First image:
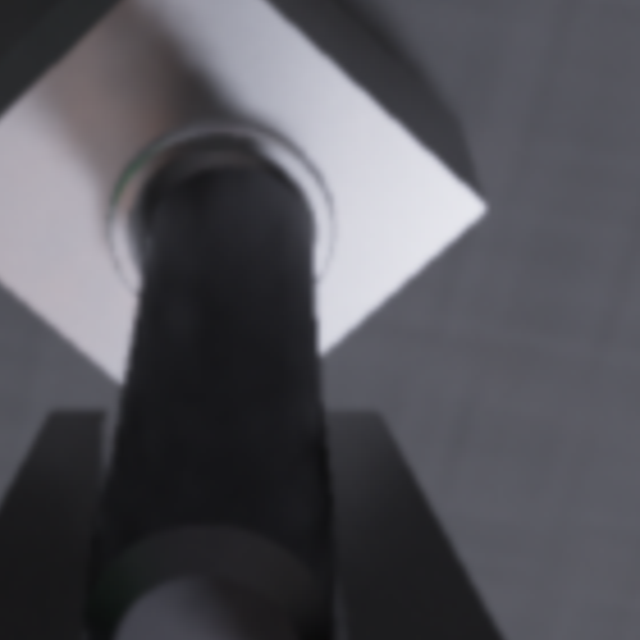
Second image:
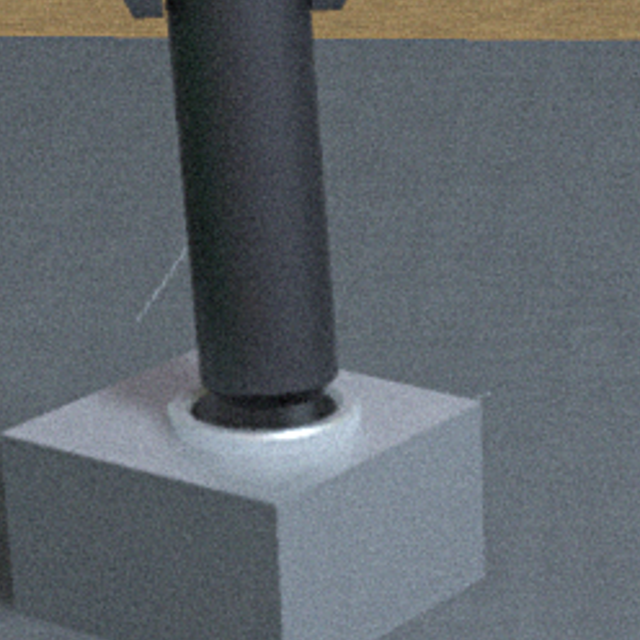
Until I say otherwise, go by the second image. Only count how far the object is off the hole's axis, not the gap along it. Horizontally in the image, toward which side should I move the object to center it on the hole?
The left.
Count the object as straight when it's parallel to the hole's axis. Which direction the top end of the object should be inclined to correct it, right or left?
It should be inclined to the right.
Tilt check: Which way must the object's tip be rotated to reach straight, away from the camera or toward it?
The tip must be rotated 5° away from the camera.
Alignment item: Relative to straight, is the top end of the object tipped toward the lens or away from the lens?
The top end is tipped 5° away from the lens.
